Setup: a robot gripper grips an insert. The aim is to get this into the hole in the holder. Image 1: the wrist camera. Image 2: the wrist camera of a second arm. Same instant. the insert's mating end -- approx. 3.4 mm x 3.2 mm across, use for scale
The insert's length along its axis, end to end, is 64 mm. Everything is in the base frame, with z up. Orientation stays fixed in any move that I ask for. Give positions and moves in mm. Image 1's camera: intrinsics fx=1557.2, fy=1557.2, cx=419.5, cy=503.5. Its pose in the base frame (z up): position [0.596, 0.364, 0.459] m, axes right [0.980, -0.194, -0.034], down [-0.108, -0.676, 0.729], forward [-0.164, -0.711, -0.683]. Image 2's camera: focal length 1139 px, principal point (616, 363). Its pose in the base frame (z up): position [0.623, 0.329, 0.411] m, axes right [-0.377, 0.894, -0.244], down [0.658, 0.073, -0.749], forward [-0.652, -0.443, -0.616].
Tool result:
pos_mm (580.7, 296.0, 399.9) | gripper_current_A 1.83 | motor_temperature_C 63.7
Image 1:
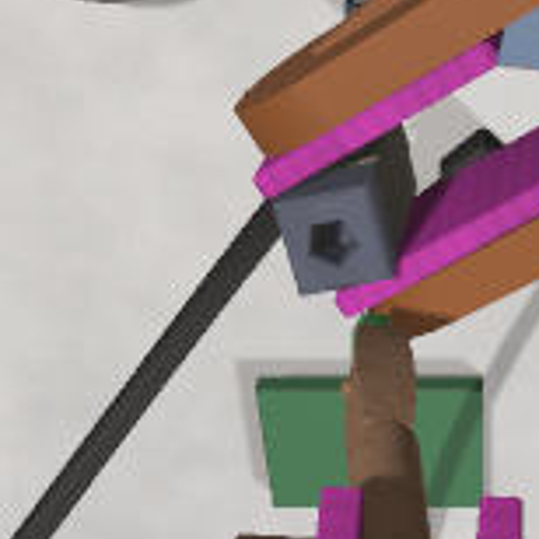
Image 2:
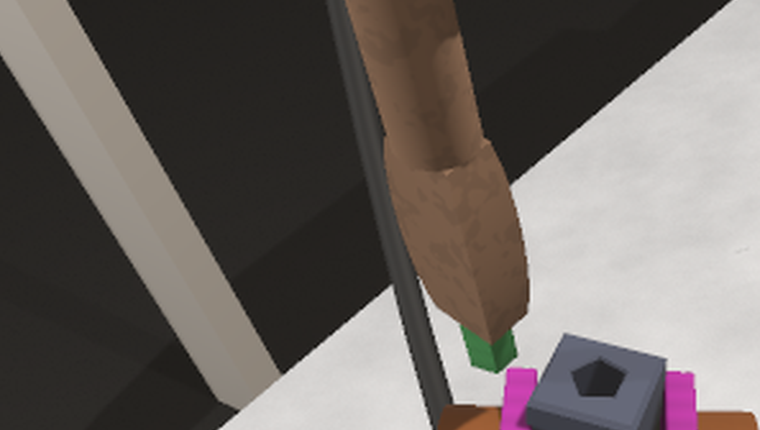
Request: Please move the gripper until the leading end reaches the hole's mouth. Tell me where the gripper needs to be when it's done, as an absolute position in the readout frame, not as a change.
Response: (578.7, 302.5, 396.7)
